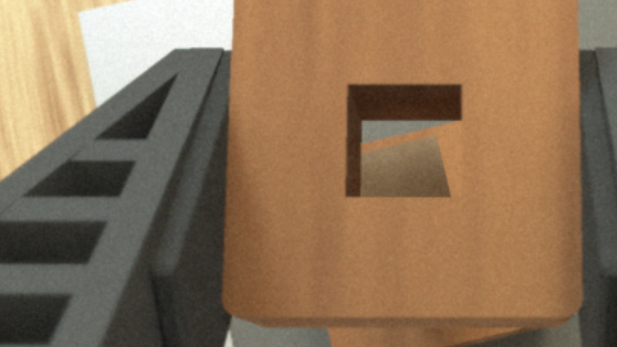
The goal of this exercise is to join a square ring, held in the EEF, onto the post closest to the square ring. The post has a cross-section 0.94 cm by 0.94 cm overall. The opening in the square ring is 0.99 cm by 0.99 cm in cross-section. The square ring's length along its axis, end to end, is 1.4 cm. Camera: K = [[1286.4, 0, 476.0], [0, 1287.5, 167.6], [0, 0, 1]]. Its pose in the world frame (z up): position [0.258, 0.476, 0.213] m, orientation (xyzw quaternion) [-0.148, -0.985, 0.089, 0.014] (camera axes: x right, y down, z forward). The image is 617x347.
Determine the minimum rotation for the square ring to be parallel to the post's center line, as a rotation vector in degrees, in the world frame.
[0, 0, 0]

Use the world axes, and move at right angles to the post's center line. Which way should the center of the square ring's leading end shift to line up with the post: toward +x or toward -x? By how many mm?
1 mm +x

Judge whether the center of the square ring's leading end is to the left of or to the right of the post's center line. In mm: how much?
1 mm right

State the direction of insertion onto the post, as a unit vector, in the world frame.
[0.00, 0.00, -1.00]

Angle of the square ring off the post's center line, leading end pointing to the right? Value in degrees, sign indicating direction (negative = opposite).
0

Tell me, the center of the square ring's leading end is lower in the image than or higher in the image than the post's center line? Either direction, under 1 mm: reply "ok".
ok

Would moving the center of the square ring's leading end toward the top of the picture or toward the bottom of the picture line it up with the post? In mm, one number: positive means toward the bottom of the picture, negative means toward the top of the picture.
0

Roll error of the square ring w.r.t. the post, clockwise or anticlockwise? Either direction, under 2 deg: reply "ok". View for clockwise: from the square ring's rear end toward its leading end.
Clockwise

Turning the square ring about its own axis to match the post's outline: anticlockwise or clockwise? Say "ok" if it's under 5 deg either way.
Anticlockwise

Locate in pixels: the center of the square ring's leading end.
(412, 170)

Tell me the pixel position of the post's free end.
(403, 188)

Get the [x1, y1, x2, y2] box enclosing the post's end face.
[349, 135, 456, 242]

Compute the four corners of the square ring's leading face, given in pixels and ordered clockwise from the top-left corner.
(261, 20), (566, 20), (570, 327), (251, 327)

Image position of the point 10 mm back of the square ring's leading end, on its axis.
(406, 150)

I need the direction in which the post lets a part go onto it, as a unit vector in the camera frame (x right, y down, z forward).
[0.00, 0.18, 0.98]

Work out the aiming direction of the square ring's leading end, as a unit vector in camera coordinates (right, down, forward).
[0.00, 0.18, 0.98]

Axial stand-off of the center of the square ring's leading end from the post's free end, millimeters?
Can't tell exactly when looking along the axis: about 0 to 14 mm. A look from the side would settle it.

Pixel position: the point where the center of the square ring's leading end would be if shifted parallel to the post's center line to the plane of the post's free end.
(417, 189)
